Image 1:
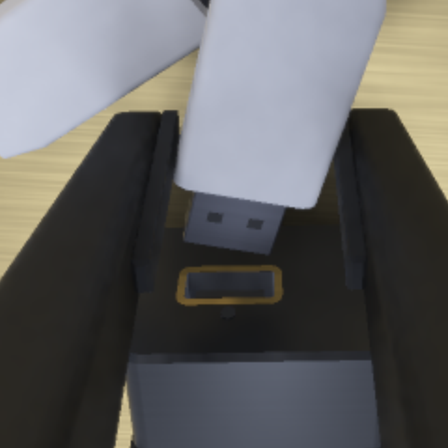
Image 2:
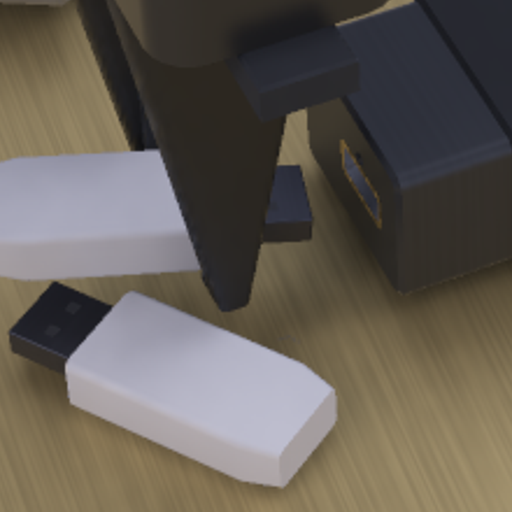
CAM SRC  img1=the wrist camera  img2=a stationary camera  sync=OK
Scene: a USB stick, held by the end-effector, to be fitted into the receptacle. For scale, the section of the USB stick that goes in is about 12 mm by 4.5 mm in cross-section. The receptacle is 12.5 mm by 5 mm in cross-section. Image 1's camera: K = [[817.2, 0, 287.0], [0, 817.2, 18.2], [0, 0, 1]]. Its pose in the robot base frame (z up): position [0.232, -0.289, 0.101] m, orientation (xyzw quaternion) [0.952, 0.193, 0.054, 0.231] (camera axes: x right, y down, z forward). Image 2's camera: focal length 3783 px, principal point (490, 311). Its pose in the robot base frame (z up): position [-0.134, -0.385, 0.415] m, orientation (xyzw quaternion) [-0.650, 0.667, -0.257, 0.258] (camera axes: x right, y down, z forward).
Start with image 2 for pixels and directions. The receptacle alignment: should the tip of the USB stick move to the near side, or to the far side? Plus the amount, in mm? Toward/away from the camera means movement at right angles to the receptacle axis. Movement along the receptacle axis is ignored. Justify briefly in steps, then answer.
Image 2: tip at (305, 202), receptacle at (361, 184)
Image 1: tip at (227, 236), receptacle at (230, 284)
Let g be the gap along the axis, d the offset away from image 2's camera, and s the offset downward in image 2
s ≈ 0.0 mm
In image 2 it looks 8.6 mm out along the axis: 0.97 g + 0.26 d = 8.6
In image 1 it looks 0.0 mm across the axis (right is positive): 0.74 d - 0.67 s = 0.0
Solving: g = 8.9 mm, d = 0.0 mm
=> 0.0 mm
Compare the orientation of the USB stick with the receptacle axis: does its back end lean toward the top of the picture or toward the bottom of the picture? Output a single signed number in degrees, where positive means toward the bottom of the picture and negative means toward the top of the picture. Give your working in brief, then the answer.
Tip at (305, 202)
30 mm back along its center line: (102, 214)
If it were straight, that would be at (115, 265)
The difference has a component of 53.1 px toward the top of the picture
At about 6.89 px/mm, that's 53.1 / 6.89 = 7.7 mm
Its back end leans asin(7.7 / 30) = 15° that way, so its tip points toward the bottom of the picture
=> -15
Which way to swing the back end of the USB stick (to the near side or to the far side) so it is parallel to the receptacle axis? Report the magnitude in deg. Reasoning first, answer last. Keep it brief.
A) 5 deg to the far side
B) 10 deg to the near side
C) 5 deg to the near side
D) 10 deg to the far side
If it were straight, the USB stick would be seen about 76° from end-on
It's seen about 81° from end-on
Its back end leans 81 - 76 = 5° to the far side, so its tip points to the near side
=> C
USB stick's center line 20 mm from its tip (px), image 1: (259, 128)
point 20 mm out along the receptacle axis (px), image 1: (223, 170)
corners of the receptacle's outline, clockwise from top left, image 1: (187, 272), (274, 271), (274, 297), (183, 299)
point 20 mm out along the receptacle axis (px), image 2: (236, 225)
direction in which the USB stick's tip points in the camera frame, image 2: [0.98, -0.06, 0.21]
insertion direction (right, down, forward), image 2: [0.91, -0.31, 0.28]
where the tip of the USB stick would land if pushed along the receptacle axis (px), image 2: (361, 184)
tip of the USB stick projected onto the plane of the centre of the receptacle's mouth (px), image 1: (230, 284)
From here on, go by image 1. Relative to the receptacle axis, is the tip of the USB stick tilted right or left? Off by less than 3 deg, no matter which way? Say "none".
left
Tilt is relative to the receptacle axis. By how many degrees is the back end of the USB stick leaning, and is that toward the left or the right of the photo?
13°, toward the right.
